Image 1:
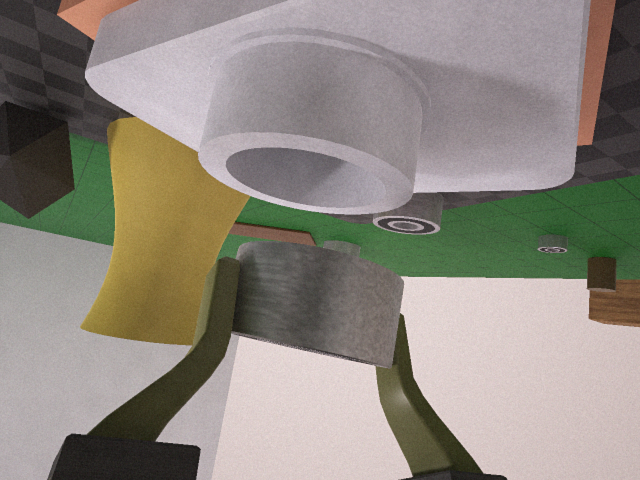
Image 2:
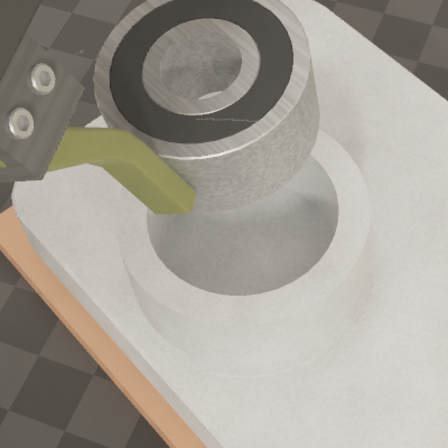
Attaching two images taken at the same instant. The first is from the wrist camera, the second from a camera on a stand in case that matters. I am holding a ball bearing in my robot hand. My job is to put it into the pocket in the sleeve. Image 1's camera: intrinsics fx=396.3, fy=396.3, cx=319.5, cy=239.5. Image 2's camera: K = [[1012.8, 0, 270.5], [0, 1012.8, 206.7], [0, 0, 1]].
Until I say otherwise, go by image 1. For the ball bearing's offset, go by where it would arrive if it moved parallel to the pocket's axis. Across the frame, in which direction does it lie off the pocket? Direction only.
right

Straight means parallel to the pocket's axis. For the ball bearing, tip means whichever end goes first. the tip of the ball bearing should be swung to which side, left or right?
left

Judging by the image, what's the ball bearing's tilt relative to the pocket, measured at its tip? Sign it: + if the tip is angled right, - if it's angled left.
3.1°

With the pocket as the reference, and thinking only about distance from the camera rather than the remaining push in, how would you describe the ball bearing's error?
Closer to the camera than the target

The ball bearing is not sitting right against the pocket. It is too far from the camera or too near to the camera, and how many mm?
Too near to the camera, by 2.3 mm.

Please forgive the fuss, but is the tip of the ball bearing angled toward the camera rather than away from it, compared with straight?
No

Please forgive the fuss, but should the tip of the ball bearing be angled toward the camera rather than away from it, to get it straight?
Yes
